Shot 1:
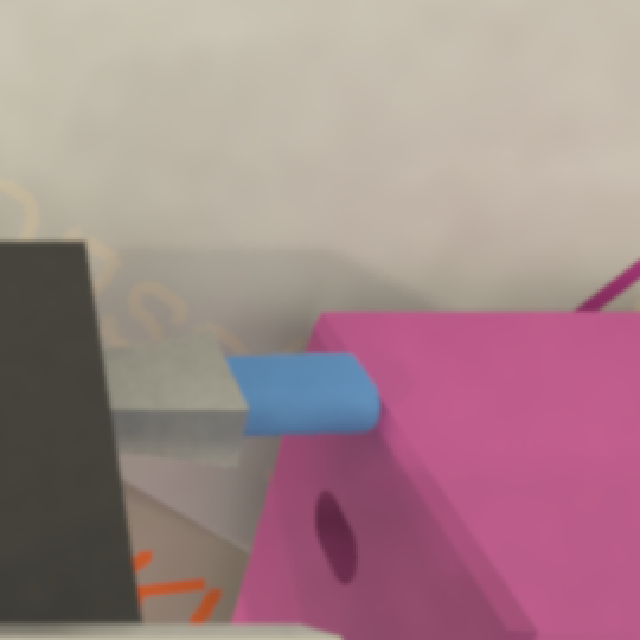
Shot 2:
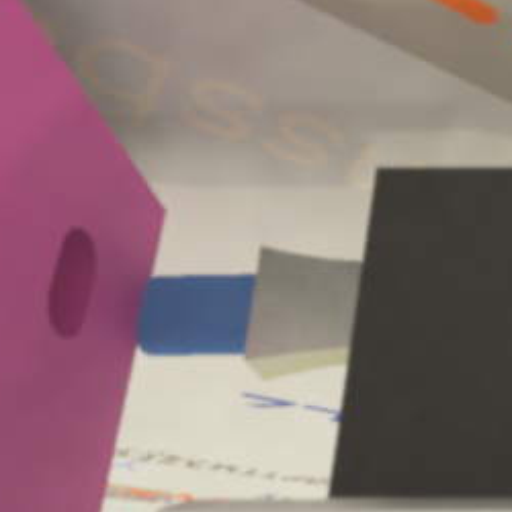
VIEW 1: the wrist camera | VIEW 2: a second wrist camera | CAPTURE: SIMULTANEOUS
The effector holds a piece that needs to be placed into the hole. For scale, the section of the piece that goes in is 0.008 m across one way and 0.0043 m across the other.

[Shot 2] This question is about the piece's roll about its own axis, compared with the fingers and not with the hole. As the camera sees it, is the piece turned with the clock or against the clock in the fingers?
against
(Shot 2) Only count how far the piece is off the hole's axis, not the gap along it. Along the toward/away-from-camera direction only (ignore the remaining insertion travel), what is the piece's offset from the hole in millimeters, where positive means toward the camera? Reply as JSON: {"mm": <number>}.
{"mm": -13.0}
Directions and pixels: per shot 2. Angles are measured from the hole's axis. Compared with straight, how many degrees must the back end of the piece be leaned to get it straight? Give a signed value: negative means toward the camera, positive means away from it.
+2°
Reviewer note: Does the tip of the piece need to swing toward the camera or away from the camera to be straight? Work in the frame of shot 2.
The tip needs to swing 2° toward the camera.
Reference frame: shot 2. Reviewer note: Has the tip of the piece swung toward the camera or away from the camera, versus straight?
The tip has swung 2° away from the camera.
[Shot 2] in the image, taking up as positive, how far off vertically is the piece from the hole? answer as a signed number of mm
-2.8 mm
